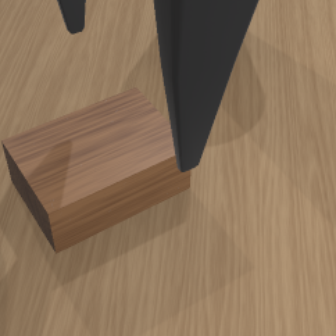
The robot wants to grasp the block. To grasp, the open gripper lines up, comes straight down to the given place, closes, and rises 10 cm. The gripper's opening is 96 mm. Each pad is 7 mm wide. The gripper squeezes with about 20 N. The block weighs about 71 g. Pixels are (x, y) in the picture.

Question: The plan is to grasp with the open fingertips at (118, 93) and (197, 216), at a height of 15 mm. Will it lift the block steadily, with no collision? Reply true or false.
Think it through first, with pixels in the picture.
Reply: Way in: clear.
The fingers overlap it by 15 mm from their tips.
Width at the pads: 52 mm
Once gripped, the pads press on it head-on.
Weight: about 71 g
Center of mass: (98, 165), 30 mm horizontally from the middle of where it's gripped
The pads can hold that.
Answer: true
